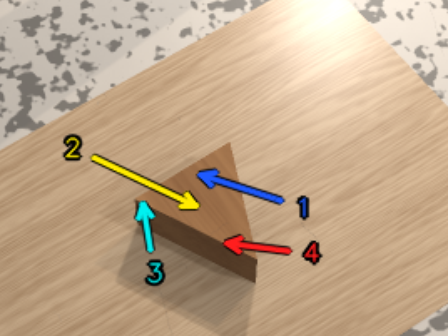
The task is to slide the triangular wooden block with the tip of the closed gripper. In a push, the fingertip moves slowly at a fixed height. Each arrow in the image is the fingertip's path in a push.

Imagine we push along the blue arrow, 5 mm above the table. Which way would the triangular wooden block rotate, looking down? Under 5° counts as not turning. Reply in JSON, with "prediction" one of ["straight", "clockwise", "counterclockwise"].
{"prediction": "counterclockwise"}

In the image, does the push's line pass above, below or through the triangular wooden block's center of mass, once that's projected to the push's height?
Above it

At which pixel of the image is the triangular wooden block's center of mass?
[207, 212]
